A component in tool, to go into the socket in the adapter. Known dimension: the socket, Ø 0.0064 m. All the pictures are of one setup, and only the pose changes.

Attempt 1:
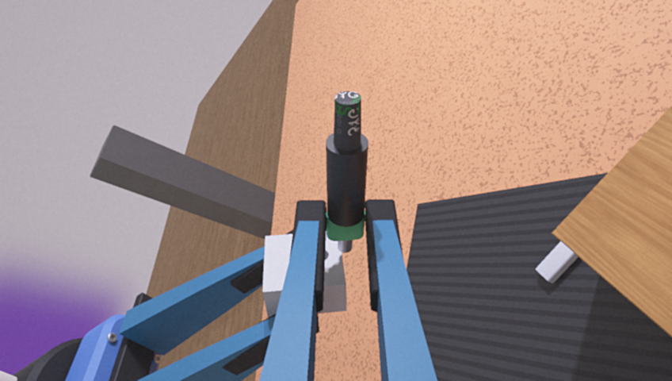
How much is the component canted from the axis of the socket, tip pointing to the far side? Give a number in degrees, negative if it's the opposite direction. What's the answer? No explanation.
4
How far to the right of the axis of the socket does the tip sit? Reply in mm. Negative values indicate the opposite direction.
10
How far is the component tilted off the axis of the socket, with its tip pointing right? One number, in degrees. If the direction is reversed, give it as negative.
-1
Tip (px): [345, 247]

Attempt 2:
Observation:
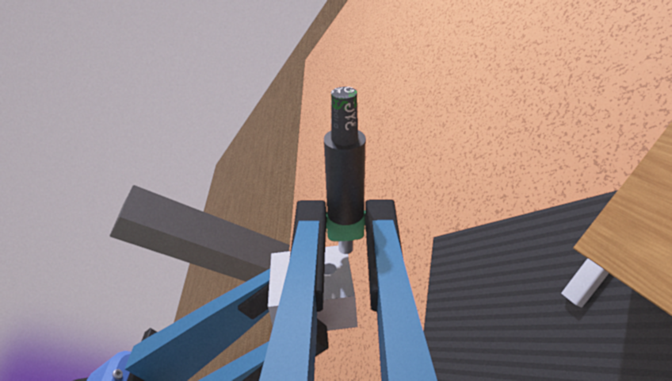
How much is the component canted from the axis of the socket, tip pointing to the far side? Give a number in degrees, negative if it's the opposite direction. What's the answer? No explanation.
7
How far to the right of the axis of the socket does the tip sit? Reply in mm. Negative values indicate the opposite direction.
8
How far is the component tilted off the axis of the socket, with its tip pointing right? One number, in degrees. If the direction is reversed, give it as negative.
-3
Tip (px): [346, 249]

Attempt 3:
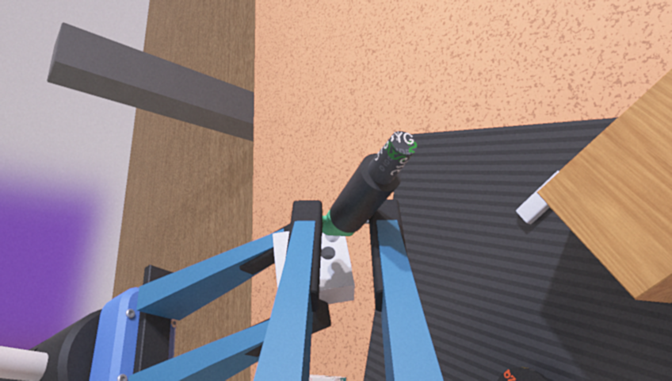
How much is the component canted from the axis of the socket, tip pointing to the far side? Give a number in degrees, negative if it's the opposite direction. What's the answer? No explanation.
7
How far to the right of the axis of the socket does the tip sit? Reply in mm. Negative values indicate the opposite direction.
2
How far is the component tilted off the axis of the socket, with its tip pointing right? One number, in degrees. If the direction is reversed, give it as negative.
-18
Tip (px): [331, 235]

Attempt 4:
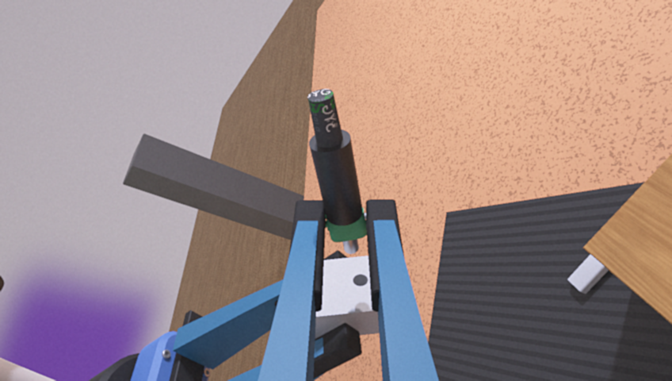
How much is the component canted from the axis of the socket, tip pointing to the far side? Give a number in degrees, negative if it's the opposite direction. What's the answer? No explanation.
0
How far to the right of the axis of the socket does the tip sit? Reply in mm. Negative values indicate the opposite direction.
-3
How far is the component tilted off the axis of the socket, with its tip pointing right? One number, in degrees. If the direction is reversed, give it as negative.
5
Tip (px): [351, 248]

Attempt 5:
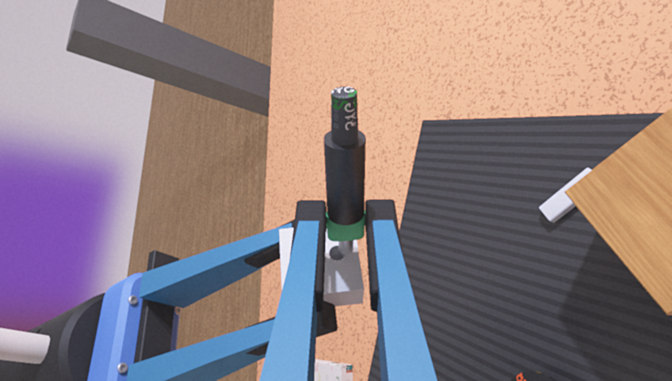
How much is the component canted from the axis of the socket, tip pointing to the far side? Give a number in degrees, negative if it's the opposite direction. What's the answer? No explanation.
-18
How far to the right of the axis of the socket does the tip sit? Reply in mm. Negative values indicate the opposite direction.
4
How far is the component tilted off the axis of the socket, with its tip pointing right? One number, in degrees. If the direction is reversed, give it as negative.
1
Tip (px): [346, 249]
